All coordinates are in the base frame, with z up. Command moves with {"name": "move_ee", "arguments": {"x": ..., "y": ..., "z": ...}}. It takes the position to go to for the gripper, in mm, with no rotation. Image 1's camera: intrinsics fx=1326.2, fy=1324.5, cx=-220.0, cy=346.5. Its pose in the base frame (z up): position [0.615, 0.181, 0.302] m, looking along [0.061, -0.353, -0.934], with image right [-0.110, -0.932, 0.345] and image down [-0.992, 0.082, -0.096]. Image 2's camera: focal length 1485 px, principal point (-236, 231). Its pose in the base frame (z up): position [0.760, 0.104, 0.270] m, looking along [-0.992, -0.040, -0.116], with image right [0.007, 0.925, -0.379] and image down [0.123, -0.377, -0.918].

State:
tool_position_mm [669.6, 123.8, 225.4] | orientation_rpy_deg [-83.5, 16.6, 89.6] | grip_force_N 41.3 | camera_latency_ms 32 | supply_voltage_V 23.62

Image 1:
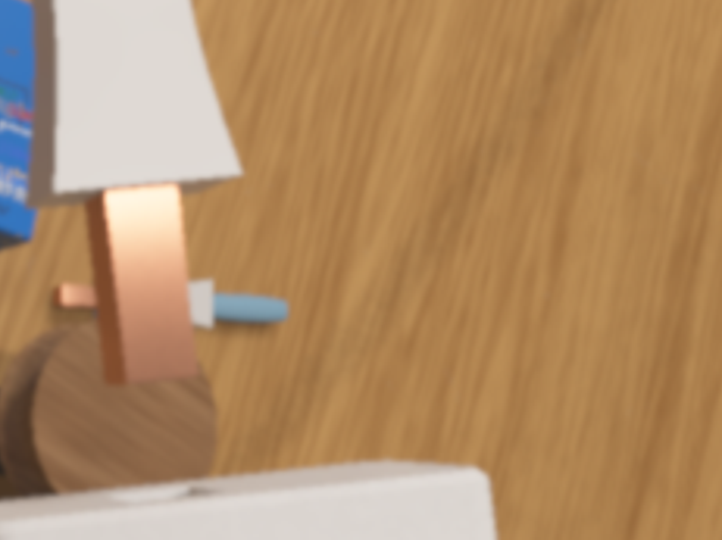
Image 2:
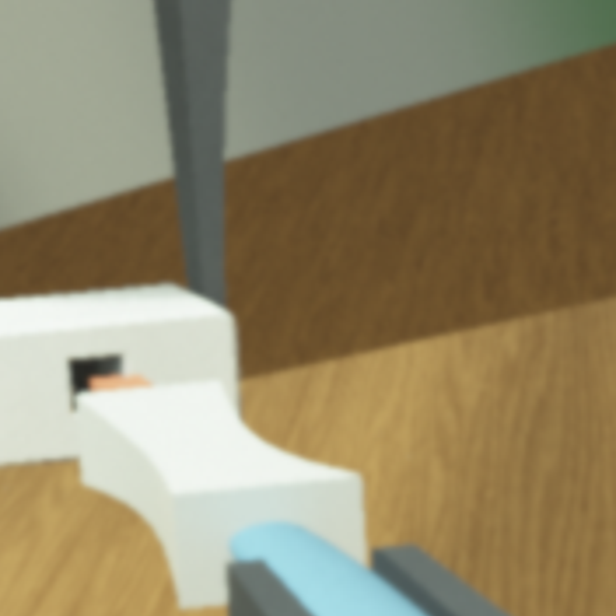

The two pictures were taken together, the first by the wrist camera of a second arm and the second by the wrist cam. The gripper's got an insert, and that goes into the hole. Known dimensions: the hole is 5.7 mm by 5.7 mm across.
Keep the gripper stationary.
{"name": "move_ee", "arguments": {"x": 669.6, "y": 123.8, "z": 225.4}}
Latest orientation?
[-83.5, 16.6, 89.6]
